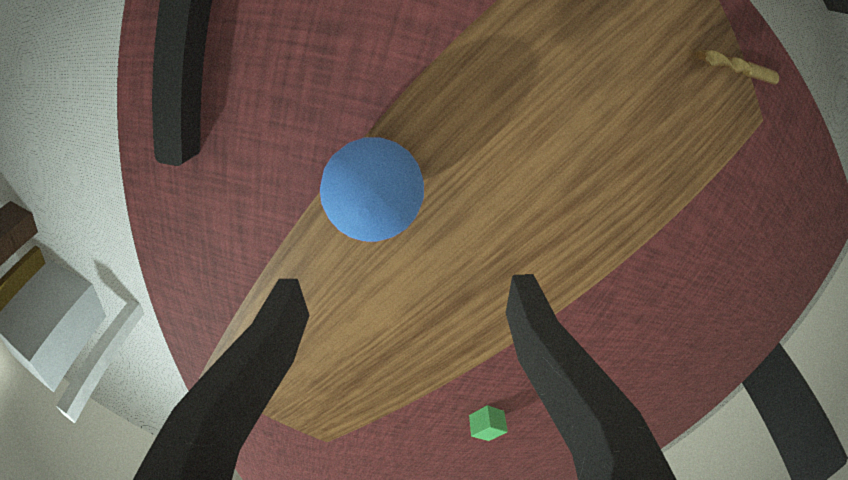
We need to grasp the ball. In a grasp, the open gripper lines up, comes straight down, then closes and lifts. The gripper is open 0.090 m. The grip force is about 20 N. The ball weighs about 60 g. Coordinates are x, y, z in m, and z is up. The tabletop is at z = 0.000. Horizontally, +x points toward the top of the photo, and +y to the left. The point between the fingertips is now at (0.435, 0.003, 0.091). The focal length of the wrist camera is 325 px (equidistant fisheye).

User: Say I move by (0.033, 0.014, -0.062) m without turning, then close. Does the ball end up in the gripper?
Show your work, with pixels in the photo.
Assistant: Open fingertips: (304, 177) and (465, 171)
Their height above the table: 0.029 m
Way in: clear.
The fingers overlap it by 0.028 m from their tips.
Width at the pads: 0.056 m
Once gripped, the pads press on it about 5° from head-on.
Weight: about 60 g
Center of mass: (372, 189), 0.010 m horizontally from the middle of where it's gripped
The pads can hold that.
Answer: Yes

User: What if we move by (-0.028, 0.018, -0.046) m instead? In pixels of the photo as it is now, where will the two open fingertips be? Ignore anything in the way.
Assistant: (306, 280) and (454, 278)

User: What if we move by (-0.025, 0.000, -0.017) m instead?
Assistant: (323, 311) and (494, 309)
